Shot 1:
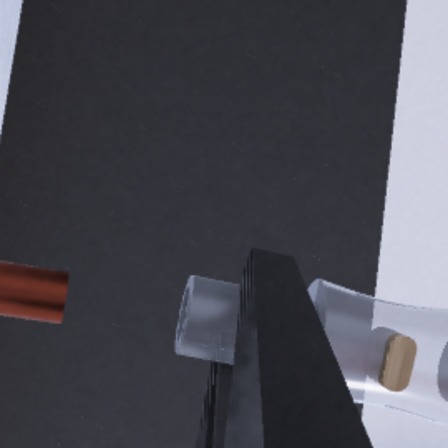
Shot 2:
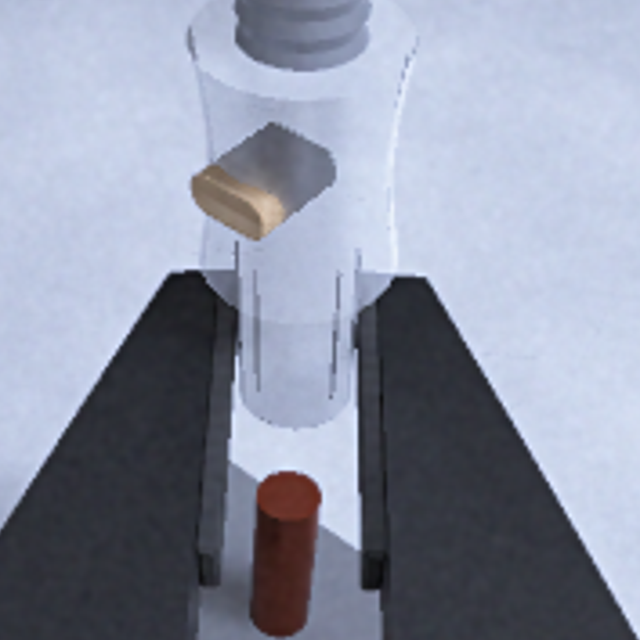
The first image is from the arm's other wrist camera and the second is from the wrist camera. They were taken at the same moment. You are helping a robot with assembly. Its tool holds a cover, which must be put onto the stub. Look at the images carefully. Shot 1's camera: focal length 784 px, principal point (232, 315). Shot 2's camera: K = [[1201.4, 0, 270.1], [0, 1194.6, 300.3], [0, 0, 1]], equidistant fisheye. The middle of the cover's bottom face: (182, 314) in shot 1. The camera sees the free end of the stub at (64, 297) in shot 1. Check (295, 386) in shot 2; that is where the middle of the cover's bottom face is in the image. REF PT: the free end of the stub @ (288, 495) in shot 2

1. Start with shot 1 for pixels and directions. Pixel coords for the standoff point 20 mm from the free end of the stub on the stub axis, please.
(198, 318)
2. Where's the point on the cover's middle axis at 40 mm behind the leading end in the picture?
(430, 362)
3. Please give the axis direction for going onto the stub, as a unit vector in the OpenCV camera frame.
[-0.96, -0.15, -0.25]
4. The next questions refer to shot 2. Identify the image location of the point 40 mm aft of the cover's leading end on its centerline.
(301, 72)
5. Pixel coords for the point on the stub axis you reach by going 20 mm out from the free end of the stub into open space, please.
(299, 370)
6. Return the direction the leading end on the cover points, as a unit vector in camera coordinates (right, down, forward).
[0.00, 0.70, 0.71]
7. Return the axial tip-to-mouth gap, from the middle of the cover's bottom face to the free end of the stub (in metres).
0.0175 m
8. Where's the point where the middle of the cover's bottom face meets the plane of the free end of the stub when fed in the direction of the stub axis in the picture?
(286, 494)
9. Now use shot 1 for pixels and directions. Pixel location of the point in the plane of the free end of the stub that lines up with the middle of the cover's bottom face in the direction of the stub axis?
(65, 295)
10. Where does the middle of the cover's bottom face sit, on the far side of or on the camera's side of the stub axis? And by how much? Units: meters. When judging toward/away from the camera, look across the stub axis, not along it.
Camera's side, 0.0001 m
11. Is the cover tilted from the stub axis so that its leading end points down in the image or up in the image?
Up
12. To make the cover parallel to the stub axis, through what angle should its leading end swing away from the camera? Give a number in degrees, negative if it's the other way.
-5.6
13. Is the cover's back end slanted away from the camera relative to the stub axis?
No
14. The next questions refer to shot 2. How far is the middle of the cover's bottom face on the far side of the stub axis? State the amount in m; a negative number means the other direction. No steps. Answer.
0.0001
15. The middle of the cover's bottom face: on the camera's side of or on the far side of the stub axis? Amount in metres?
Far side, 0.0001 m
